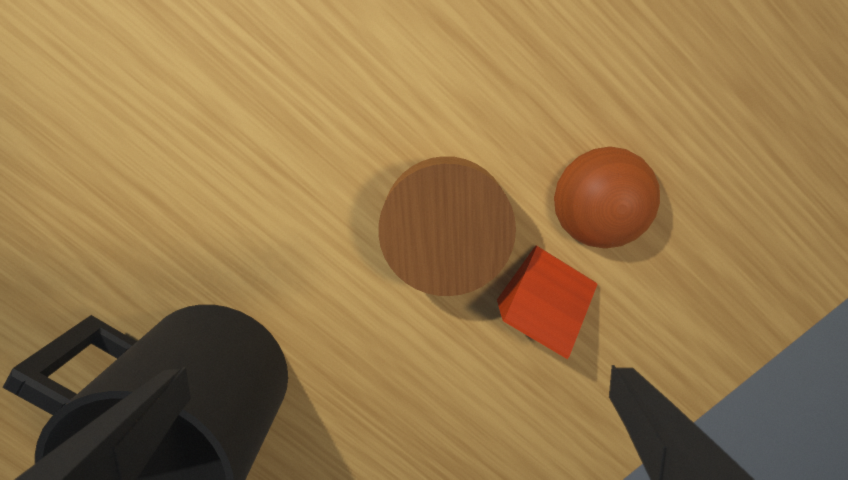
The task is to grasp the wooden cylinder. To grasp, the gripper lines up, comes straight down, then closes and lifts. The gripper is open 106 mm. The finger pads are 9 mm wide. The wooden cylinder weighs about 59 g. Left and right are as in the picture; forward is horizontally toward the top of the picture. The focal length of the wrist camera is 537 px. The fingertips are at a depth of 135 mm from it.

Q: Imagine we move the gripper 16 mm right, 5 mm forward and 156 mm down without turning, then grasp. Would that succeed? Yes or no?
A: Yes

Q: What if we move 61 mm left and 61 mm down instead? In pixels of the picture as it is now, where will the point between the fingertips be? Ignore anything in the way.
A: (240, 289)

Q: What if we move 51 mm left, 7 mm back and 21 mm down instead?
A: (228, 362)
